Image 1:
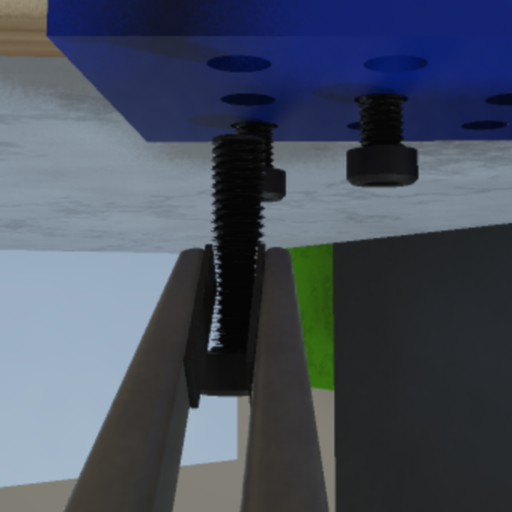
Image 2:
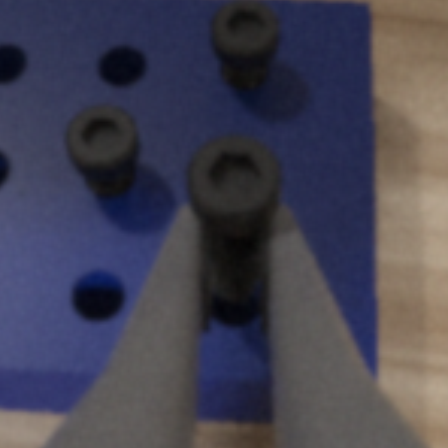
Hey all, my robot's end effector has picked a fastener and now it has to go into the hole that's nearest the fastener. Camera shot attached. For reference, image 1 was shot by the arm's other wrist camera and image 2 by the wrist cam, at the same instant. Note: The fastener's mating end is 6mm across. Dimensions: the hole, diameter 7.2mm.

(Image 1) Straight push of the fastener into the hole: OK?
Yes. It's lined up and straight, so push it straight in.
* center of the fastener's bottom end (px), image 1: (238, 138)
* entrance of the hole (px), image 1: (239, 64)
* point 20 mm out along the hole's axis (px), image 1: (238, 245)
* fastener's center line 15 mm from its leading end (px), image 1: (238, 276)
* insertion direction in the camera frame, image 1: [-0.01, -0.99, 0.14]
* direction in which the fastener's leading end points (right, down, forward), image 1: [-0.01, -0.99, 0.14]
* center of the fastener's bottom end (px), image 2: (234, 278)
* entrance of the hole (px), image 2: (234, 301)
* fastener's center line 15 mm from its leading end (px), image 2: (234, 226)
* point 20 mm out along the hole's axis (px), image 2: (234, 237)
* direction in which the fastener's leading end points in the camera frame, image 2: [-0.01, 0.41, 0.91]
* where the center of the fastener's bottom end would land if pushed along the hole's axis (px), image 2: (234, 302)
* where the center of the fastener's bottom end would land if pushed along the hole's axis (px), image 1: (238, 63)

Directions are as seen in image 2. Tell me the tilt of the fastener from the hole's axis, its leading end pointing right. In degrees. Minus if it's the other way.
0
